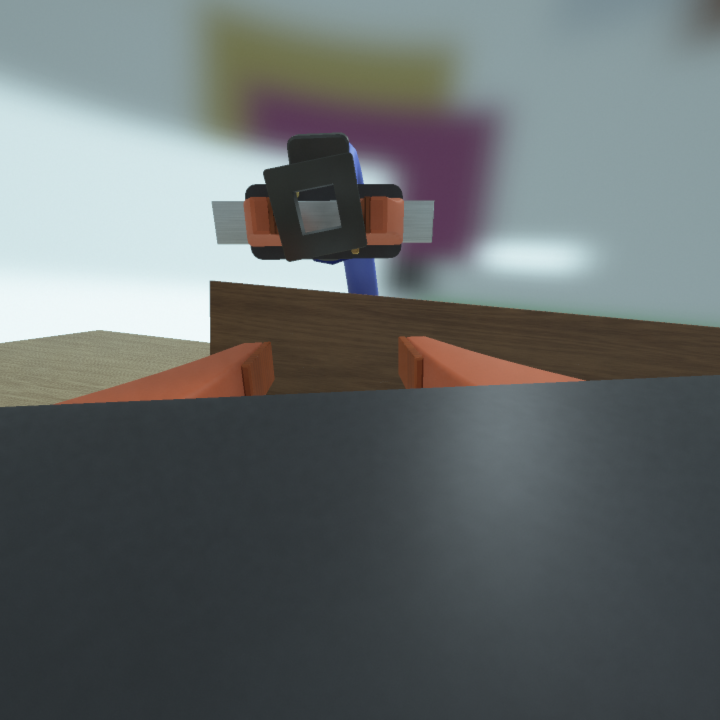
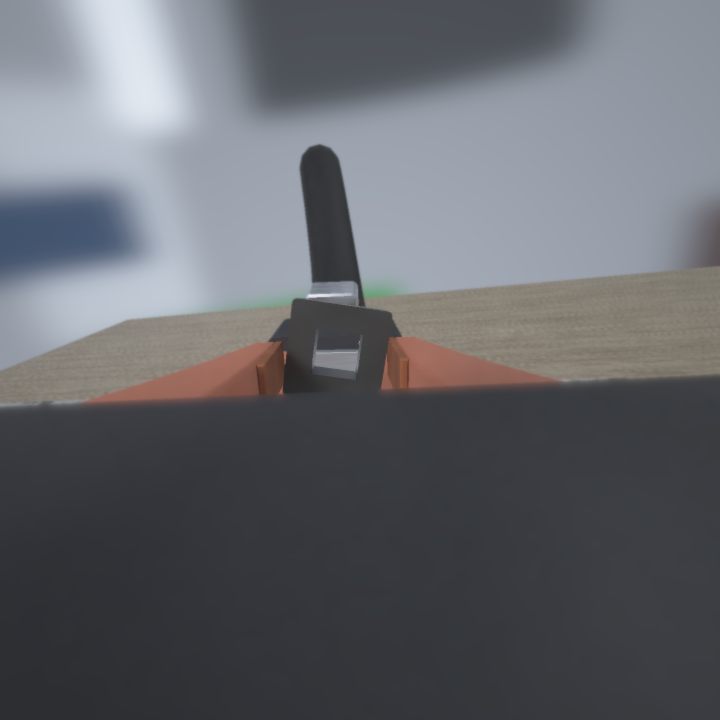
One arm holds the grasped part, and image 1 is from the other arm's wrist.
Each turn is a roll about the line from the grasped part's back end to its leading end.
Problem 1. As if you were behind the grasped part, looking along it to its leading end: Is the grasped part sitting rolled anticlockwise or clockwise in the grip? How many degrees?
Clockwise, 10°
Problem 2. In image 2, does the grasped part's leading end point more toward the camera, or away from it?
Away
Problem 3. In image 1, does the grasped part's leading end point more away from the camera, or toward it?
Toward
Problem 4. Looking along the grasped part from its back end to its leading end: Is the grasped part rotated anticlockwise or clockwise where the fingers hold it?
Clockwise
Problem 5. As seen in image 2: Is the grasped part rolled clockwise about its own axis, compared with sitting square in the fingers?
Yes
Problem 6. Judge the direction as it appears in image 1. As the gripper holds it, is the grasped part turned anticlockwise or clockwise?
Anticlockwise
